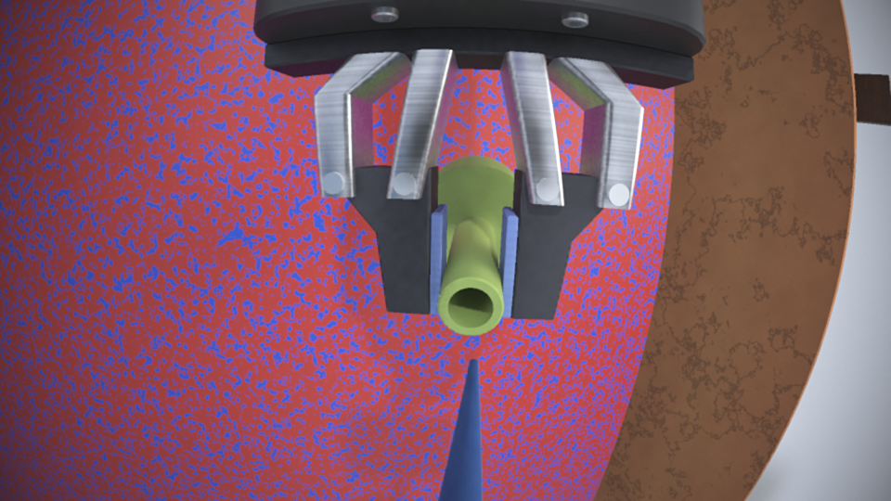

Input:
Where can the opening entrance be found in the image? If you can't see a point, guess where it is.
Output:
(470, 308)
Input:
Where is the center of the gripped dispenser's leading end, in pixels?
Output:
(473, 362)
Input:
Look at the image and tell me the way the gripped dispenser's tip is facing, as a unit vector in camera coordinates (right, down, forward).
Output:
[0.11, -0.33, 0.94]
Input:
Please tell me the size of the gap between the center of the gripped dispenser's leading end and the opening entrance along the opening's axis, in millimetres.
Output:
16 mm
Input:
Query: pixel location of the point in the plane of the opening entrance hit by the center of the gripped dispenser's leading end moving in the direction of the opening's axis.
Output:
(475, 315)
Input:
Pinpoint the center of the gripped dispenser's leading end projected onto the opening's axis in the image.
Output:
(468, 354)
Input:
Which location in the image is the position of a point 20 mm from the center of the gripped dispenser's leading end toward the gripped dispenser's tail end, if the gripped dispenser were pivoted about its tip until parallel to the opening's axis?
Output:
(469, 455)
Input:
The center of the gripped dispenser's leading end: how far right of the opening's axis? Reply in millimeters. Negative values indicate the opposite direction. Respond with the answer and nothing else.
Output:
+1
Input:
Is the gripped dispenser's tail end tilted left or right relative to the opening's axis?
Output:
Left
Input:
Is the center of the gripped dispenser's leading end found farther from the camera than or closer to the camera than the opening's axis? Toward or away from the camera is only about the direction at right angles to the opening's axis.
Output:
Farther
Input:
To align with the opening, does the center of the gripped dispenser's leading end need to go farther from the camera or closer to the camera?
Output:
Closer
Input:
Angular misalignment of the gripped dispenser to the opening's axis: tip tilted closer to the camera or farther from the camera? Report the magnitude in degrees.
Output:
Closer, 0.9 deg
